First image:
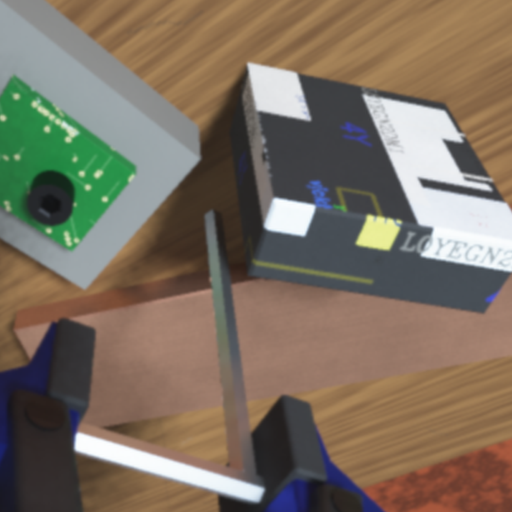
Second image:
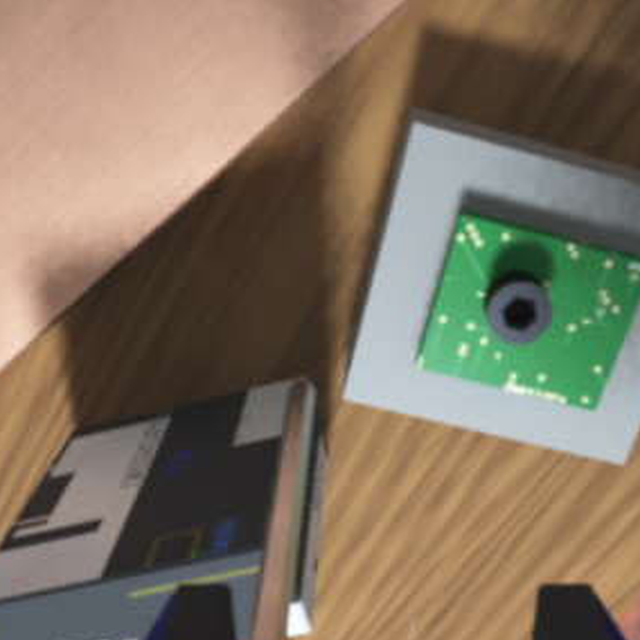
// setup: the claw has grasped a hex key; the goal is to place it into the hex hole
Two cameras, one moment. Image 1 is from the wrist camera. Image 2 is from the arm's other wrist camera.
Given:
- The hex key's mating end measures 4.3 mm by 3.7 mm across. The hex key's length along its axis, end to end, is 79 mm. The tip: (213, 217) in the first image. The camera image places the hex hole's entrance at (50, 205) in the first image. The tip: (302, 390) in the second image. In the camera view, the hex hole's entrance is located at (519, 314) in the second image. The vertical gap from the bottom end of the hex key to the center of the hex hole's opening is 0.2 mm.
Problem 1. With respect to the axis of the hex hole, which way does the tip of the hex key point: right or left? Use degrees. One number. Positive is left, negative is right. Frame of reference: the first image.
0
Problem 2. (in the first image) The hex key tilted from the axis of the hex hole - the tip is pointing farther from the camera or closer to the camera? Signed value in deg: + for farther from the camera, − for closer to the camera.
+3
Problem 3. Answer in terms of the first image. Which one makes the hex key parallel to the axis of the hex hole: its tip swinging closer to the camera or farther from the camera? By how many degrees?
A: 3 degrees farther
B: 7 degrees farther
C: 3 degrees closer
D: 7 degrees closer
C
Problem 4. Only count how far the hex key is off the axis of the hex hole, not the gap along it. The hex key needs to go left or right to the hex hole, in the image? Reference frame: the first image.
Left
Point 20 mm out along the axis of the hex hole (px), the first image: (38, 259)
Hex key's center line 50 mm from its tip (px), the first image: (230, 365)
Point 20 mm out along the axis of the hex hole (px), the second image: (538, 364)
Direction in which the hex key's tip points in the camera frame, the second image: [0.00, -0.55, 0.84]
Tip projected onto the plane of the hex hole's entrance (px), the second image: (302, 389)
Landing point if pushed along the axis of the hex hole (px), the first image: (213, 217)
